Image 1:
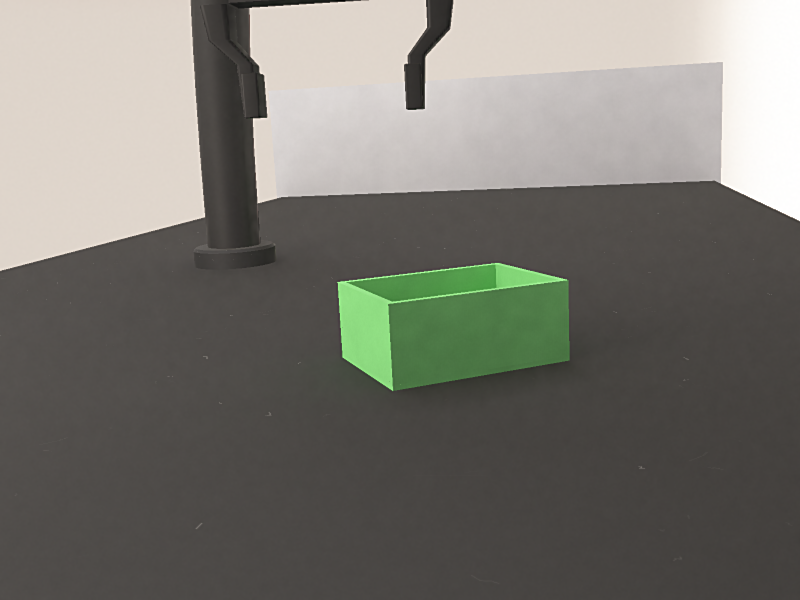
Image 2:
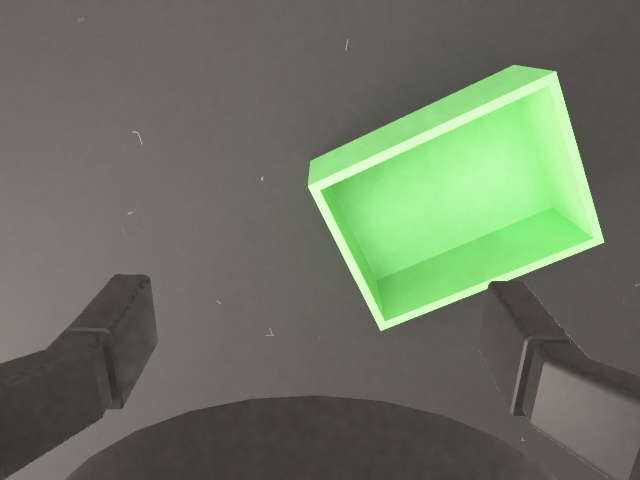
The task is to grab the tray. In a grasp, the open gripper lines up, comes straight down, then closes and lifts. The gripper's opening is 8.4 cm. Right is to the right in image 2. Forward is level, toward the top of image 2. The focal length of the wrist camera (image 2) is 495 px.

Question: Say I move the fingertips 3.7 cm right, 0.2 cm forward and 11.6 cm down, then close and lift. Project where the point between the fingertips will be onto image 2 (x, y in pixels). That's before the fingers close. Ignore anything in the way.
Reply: [400, 182]

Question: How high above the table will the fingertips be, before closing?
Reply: 3.2 cm

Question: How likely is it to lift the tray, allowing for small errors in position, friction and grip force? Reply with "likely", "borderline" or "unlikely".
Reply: borderline

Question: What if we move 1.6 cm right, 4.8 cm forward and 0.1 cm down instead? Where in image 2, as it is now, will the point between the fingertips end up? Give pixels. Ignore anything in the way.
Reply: [392, 123]

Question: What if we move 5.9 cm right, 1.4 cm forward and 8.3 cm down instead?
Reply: [468, 175]
